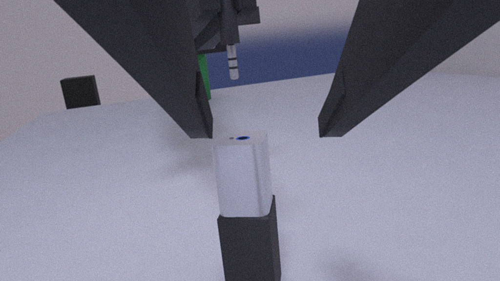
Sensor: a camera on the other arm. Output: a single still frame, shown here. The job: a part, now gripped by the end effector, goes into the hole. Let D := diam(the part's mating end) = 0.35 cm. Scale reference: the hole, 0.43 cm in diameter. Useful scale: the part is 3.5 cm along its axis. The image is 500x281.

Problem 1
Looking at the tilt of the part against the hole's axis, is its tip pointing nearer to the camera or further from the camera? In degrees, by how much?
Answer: 0.2° further
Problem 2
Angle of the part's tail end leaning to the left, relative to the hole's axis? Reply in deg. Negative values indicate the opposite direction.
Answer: 0.8
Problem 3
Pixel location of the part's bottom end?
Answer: (234, 79)
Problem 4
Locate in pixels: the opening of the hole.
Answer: (242, 138)
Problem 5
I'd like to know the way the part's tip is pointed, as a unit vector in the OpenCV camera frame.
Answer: [0.11, 0.95, 0.28]
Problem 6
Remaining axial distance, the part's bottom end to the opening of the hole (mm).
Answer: 24.8 mm
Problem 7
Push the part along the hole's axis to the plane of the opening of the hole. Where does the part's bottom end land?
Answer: (240, 136)
